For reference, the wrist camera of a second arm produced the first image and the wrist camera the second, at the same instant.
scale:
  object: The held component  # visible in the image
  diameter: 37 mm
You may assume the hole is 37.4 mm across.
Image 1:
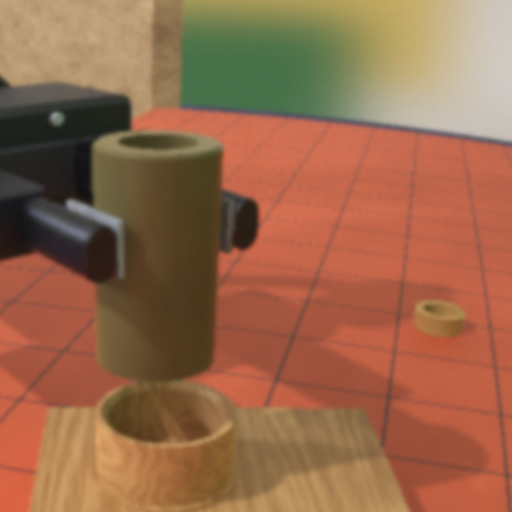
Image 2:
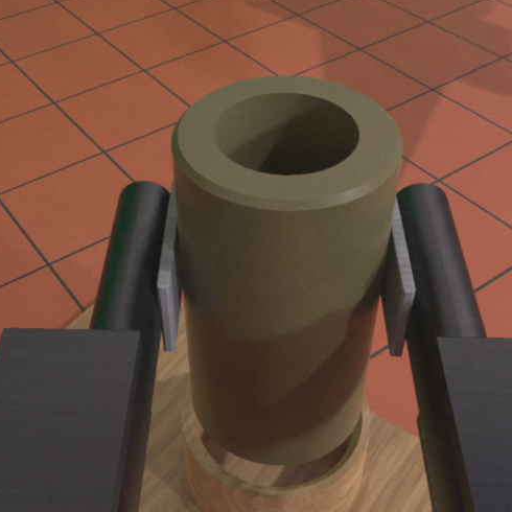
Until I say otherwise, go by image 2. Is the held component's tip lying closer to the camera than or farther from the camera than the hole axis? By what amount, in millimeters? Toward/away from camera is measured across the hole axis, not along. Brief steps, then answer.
Image 2: bottom at [276, 389], hole at [274, 410]
Image 1: bottom at [155, 355], hole at [166, 410]
Let g be the gap along the axis, d the offset away from image 2's camera, and s the offset to the right in image 2
s ≈ 0.1 mm
In image 2 it looks 4.6 mm out along the axis: 0.58 g + 0.82 d = 4.6
In image 1 it looks 17.2 mm out along the axis: 0.88 g - 0.4 d - 0.27 s = 17.2
Solving: g = 16.7 mm, d = -6.2 mm
=> 6.2 mm closer

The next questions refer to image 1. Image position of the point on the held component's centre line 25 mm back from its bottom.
[156, 280]

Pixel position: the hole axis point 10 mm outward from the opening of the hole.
[166, 382]

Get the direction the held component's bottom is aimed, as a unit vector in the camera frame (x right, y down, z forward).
[-0.03, 0.85, 0.52]

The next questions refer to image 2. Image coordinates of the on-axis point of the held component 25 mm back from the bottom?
[279, 310]

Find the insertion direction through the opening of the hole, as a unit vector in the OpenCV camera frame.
[0.03, 0.76, 0.65]

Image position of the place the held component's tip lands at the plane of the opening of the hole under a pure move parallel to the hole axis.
[274, 433]

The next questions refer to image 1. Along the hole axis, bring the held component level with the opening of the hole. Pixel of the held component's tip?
[154, 402]
